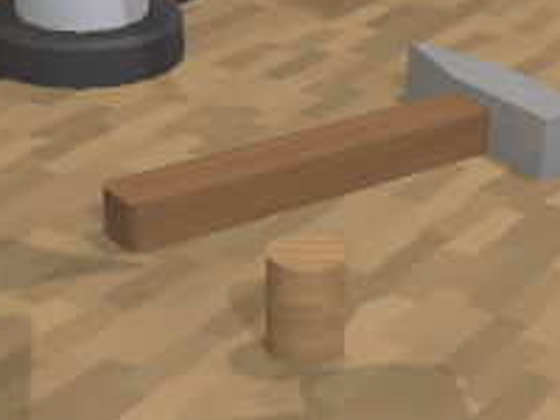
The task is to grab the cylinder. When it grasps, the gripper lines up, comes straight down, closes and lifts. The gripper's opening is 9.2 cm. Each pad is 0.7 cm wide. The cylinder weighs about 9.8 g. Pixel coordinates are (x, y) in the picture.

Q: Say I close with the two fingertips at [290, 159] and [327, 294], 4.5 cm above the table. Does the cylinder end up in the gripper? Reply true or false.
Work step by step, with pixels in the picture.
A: Way in: clear.
Between the pads: nothing. They close 1.1 cm short of it.
Answer: false
